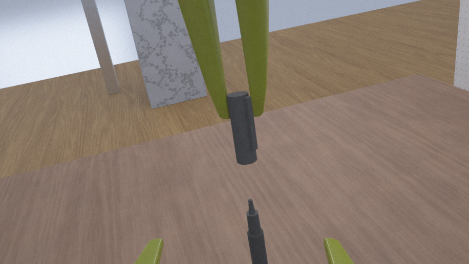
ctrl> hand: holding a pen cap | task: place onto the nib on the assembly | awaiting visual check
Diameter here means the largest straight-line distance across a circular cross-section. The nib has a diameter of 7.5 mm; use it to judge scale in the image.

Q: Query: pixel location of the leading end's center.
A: (247, 160)

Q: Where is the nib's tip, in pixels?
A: (250, 199)

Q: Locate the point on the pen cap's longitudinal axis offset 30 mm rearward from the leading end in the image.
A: (239, 108)

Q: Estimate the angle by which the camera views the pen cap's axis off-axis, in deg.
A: 67°

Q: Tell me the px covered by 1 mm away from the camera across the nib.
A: 1.0

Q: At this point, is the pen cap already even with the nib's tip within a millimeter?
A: no

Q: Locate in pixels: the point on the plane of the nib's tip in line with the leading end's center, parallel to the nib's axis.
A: (252, 194)

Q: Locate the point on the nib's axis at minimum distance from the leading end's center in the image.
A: (244, 165)

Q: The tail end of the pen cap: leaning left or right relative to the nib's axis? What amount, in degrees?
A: right, 1°

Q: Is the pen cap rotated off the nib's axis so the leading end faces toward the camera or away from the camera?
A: toward

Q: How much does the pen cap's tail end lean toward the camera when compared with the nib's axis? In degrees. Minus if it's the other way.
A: -6

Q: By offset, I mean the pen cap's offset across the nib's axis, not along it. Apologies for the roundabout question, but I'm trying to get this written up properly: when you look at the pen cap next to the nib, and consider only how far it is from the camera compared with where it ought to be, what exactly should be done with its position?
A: Move it closer to the camera

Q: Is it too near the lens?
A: No

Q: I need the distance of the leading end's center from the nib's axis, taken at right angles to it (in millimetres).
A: 4.9 mm
